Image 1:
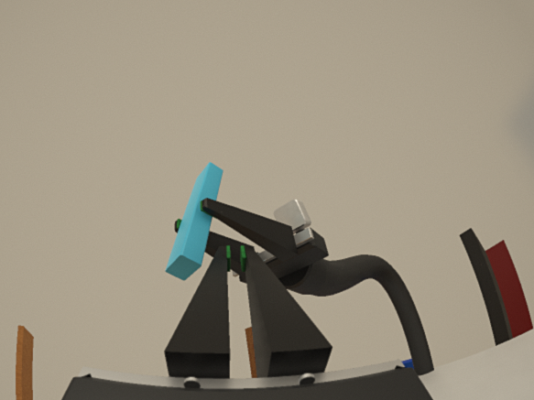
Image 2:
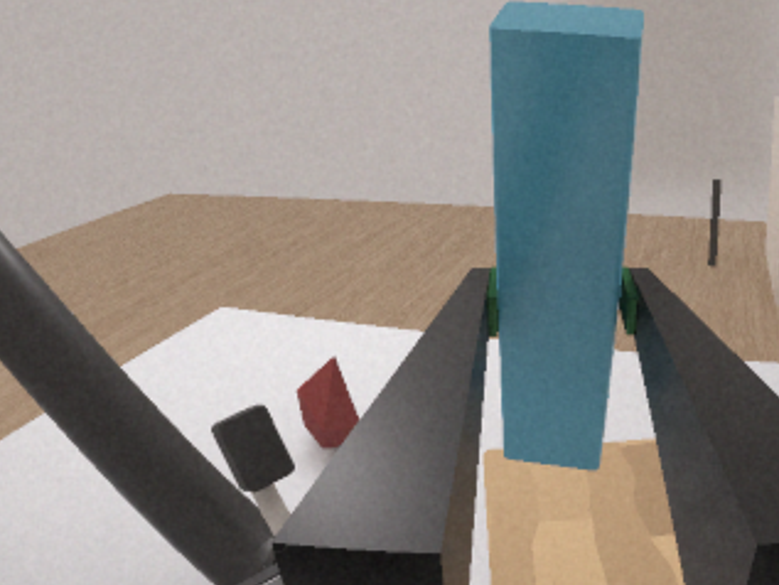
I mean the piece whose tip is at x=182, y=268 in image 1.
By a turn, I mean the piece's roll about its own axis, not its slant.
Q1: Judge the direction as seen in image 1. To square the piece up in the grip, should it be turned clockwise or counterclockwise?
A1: Clockwise
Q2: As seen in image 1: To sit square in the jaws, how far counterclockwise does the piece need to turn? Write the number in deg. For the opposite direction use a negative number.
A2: -10.2
